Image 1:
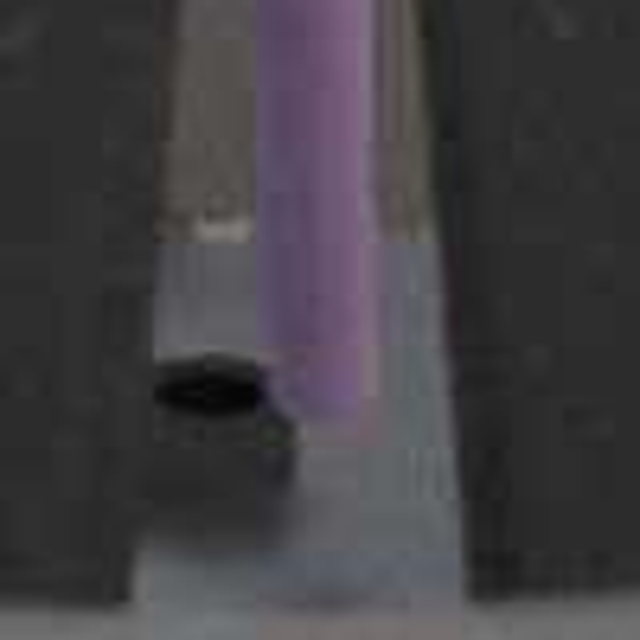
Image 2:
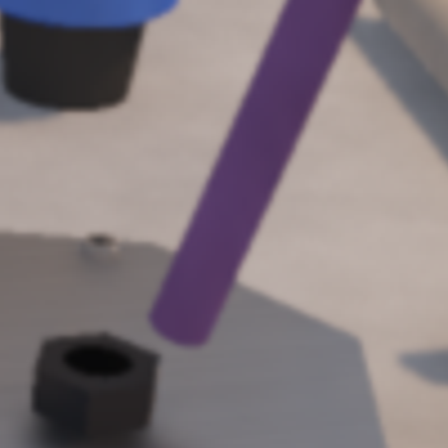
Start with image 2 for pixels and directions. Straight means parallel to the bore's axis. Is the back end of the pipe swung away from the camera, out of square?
No
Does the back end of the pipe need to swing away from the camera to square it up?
Yes
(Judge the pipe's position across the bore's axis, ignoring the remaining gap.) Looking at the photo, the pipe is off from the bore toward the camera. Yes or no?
No
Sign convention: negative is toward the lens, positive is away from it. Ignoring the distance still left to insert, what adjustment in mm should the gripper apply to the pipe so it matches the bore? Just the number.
-5.0
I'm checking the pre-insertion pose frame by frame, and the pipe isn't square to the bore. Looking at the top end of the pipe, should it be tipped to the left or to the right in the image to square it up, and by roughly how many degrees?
To the left, about 14.3°
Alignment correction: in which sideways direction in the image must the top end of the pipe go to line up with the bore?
Left
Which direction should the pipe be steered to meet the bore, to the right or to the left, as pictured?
It should be steered to the left.
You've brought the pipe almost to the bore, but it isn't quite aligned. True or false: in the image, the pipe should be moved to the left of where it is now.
True
